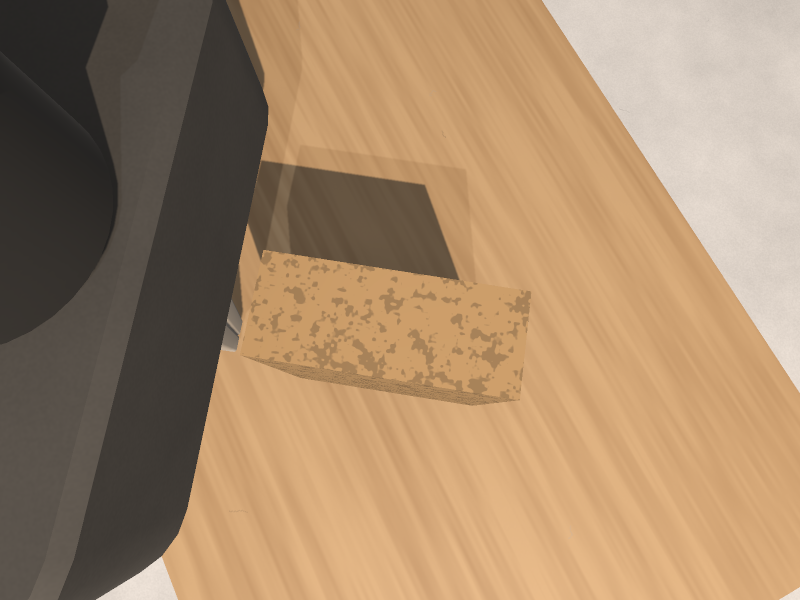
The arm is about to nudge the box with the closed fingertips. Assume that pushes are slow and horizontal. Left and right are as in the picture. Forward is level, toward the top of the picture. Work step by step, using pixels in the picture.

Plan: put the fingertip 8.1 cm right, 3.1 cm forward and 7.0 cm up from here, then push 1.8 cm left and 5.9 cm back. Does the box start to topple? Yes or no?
Center of mass: (390, 344)
Path: (429, 194) to (367, 397)
The push is 7.7 cm up, and the edge of the base is 1.5 cm past the center of mass.
Tipping takes table friction over about 0.2, and most tables have more.
Answer: Yes
